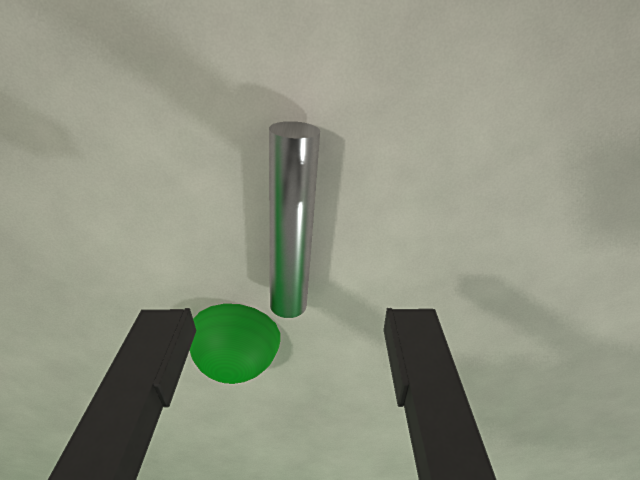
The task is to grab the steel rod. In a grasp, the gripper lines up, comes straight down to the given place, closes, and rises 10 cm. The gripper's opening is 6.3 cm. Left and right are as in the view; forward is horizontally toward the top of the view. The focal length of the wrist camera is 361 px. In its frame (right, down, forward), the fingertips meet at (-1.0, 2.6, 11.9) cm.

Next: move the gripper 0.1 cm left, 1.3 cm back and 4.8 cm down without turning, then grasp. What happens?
It's held firmly, and lifts cleanly.

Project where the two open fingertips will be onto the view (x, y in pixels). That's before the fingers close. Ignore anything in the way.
(227, 260) and (365, 260)

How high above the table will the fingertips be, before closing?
0.8 cm

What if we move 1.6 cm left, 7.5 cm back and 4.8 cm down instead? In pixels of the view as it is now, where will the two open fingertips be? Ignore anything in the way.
(217, 347) and (330, 346)

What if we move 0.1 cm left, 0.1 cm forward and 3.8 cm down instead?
(217, 247) and (369, 247)

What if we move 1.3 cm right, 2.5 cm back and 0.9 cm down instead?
(246, 345) and (407, 345)

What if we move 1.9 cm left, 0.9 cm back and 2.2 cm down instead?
(165, 293) and (325, 292)
